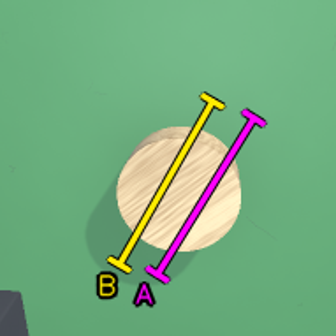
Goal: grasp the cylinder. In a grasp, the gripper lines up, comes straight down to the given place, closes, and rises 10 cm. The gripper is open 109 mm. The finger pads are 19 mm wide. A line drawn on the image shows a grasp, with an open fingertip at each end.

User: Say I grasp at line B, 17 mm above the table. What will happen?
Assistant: It's held firmly, and lifts cleanly.
